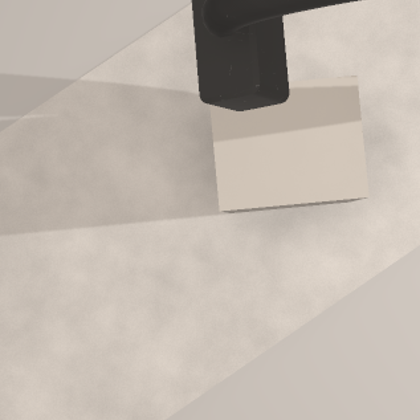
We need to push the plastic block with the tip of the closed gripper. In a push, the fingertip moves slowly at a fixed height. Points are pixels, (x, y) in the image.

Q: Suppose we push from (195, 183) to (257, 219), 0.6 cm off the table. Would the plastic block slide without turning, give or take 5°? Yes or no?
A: No
